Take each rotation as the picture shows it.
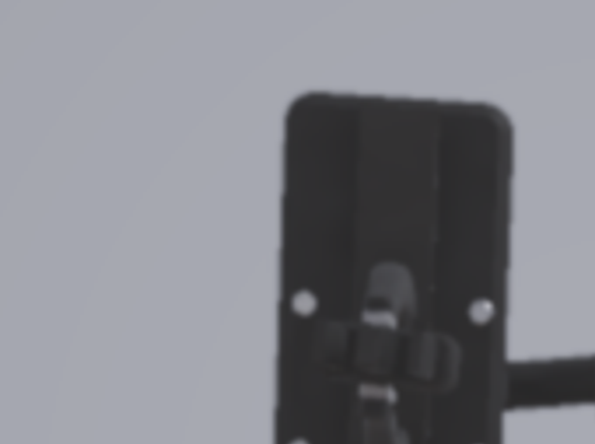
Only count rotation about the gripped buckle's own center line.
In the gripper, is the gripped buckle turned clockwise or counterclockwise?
clockwise
